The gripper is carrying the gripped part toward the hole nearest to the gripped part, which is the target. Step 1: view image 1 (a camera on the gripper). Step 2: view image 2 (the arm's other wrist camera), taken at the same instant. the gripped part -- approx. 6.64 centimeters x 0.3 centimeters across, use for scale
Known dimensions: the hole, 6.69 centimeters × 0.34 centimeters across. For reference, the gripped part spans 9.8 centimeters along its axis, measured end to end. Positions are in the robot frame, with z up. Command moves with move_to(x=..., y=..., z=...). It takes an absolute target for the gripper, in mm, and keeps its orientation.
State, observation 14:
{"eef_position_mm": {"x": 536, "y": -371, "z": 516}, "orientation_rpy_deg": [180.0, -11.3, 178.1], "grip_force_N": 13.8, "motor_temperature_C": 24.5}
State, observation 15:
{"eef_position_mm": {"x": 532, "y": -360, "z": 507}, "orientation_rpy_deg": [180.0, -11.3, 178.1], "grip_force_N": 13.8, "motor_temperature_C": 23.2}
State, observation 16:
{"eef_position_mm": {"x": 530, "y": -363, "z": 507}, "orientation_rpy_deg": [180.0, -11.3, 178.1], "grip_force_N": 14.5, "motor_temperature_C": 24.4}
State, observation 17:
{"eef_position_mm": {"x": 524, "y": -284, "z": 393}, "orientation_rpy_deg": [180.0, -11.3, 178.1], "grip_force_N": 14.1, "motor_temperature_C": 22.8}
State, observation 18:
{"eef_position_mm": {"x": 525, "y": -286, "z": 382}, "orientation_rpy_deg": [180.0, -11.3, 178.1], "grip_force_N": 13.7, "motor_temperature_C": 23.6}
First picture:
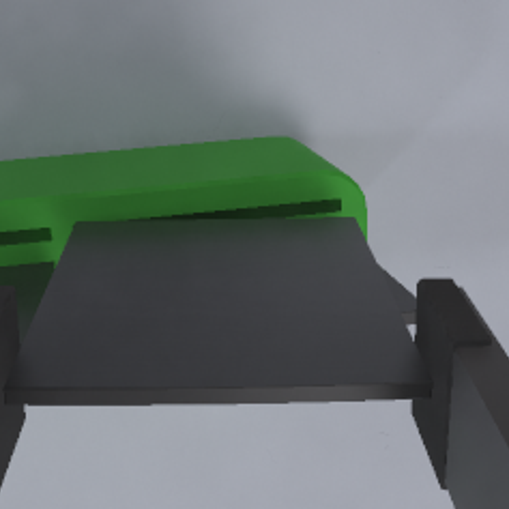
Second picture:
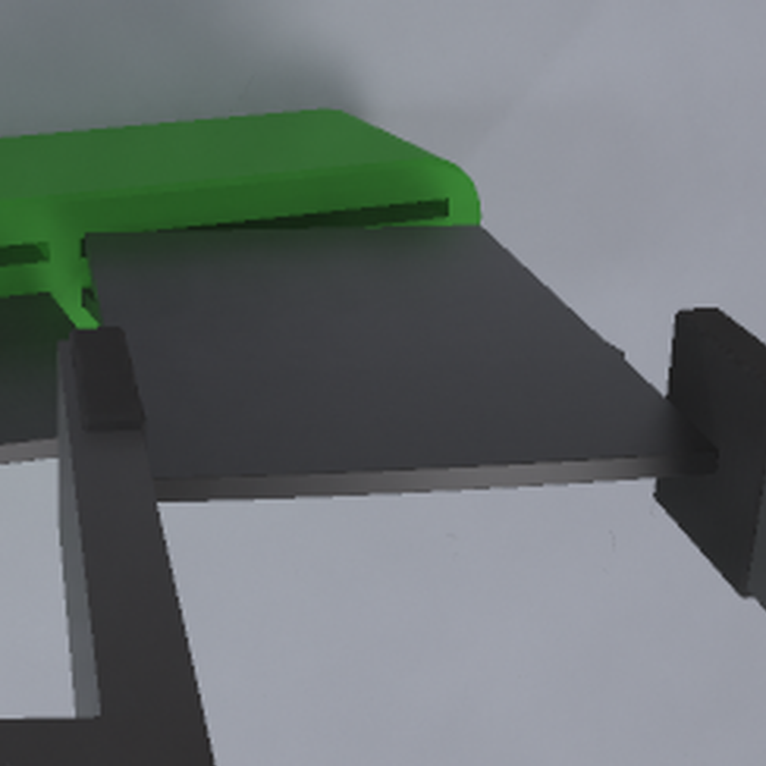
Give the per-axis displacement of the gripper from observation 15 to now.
{"x": -7, "y": 74, "z": -125}
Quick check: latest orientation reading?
[180.0, -11.3, 178.1]
